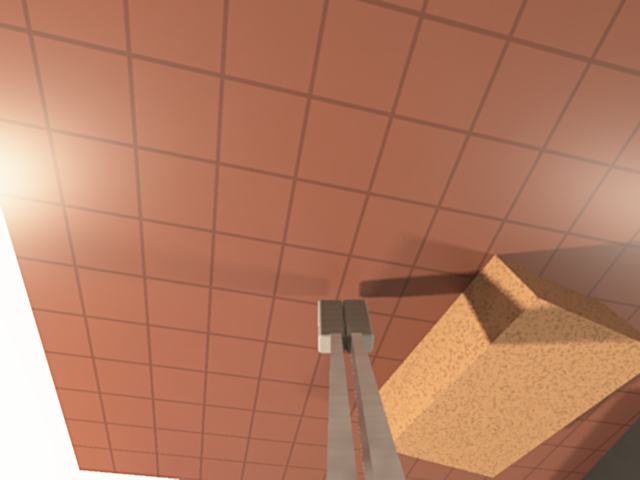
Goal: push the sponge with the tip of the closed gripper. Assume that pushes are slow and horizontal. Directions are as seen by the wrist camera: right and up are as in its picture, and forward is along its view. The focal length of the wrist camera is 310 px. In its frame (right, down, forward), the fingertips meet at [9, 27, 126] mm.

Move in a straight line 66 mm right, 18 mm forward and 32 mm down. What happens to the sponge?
It slides along with almost no turn.
